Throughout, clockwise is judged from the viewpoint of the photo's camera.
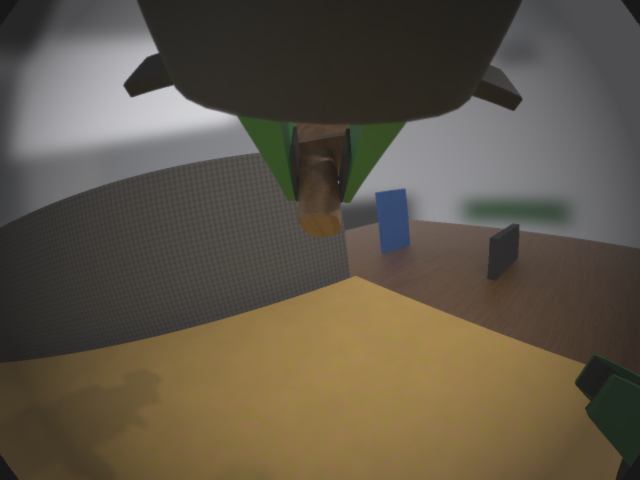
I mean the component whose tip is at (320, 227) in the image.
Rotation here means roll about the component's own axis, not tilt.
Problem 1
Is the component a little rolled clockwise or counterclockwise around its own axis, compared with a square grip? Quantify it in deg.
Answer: 15° counterclockwise
